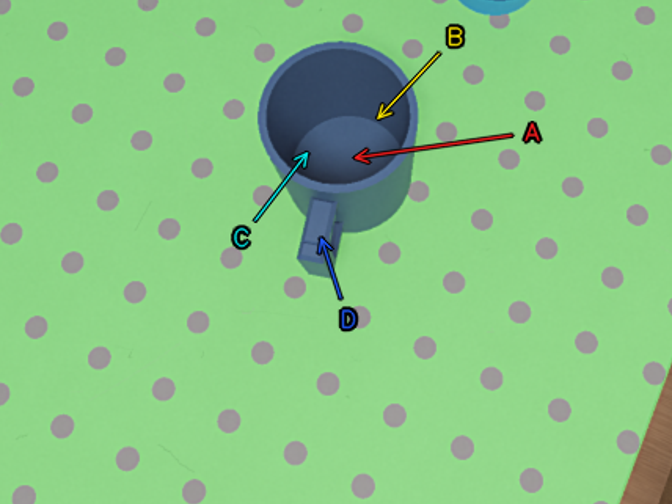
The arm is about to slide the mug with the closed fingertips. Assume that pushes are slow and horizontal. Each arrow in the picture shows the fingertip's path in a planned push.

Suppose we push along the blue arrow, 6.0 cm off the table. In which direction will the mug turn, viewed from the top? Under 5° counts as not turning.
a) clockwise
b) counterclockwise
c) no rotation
a

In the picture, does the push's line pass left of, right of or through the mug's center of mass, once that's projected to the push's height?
Left of it

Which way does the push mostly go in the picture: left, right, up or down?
up

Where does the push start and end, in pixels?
From [340, 298] to [321, 238]
